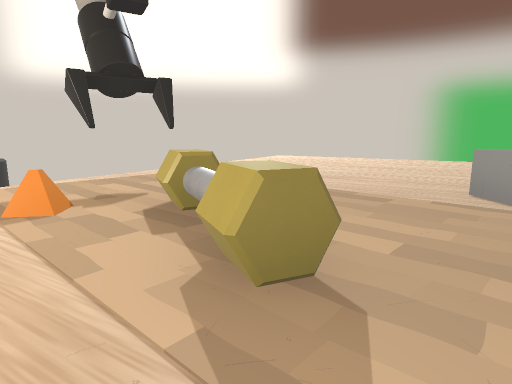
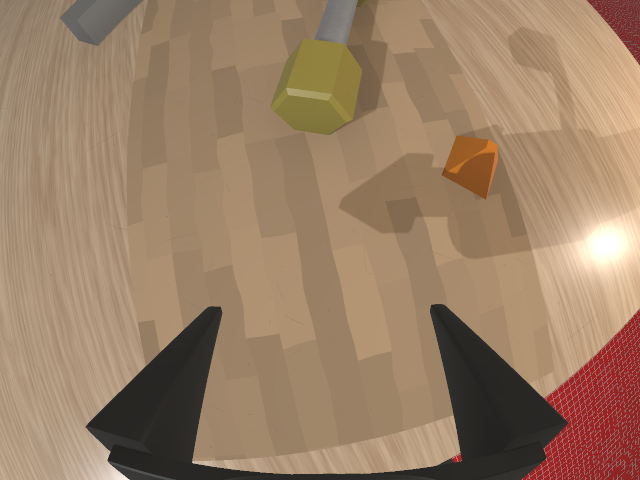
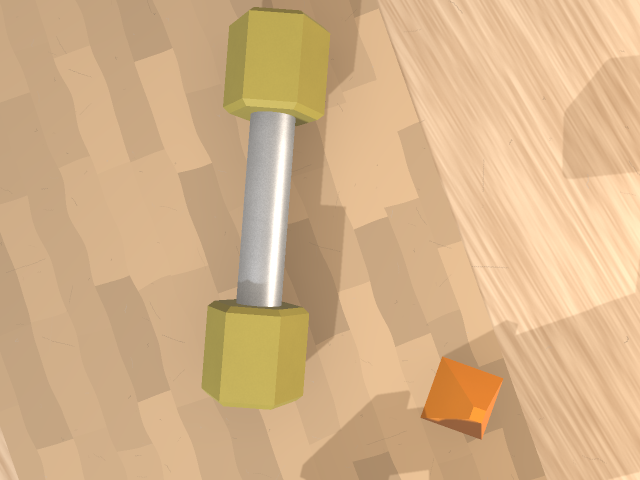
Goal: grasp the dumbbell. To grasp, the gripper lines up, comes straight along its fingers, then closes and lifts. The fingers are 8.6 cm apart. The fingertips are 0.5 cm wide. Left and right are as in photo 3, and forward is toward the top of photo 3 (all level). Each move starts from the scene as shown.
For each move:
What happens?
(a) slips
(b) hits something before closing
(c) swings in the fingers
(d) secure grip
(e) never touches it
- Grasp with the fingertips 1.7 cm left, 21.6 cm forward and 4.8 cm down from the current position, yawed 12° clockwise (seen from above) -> d
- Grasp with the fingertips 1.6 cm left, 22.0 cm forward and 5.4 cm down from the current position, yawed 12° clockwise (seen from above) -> d
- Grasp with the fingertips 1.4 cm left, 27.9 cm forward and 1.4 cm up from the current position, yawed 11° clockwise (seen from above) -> e
